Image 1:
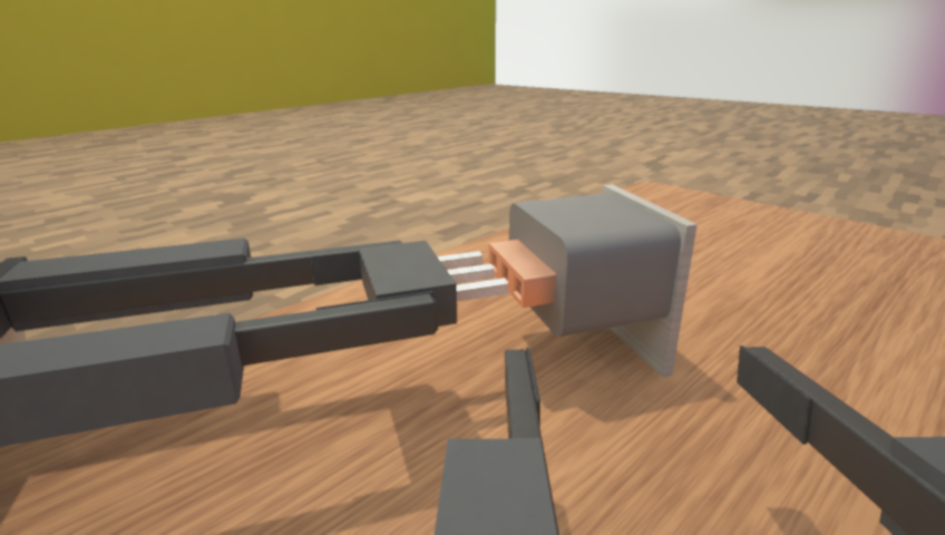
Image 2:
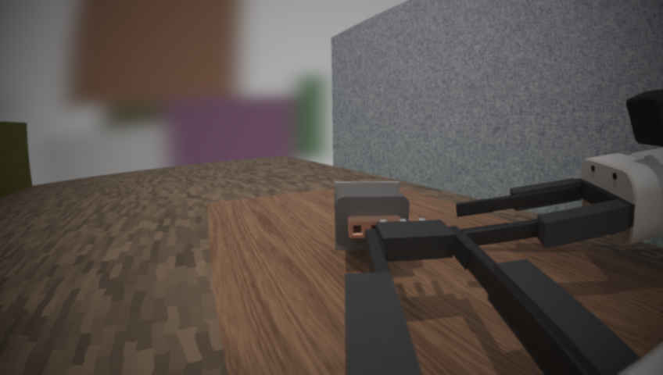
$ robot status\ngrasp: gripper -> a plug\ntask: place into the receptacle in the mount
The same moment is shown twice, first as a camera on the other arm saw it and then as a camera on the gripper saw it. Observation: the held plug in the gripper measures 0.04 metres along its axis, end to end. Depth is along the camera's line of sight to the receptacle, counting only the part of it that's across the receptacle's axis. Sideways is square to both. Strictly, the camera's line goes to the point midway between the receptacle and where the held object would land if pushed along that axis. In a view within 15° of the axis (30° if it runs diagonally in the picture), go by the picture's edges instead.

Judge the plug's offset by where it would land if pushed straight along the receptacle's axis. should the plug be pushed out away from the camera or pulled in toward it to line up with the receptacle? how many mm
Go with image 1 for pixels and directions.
pushed out away from the camera, 16.9 mm
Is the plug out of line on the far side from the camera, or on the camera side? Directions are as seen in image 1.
On the camera side, 16.9 mm.
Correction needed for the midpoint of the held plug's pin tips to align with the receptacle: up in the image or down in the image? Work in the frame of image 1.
down
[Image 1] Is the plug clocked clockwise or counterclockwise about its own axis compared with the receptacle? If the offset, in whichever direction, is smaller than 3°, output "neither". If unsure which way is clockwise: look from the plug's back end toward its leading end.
neither
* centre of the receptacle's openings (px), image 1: (504, 273)
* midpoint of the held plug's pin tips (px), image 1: (492, 271)
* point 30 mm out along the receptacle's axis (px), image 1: (423, 285)
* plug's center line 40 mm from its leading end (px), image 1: (368, 288)
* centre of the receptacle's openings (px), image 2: (375, 229)
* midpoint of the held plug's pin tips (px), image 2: (401, 221)
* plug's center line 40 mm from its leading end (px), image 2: (419, 248)
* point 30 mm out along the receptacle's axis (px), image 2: (382, 248)
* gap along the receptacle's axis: 10.0 mm
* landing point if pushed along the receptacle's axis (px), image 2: (398, 216)
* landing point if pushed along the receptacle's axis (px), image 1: (520, 267)
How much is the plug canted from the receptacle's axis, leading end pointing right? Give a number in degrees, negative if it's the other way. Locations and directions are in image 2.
0
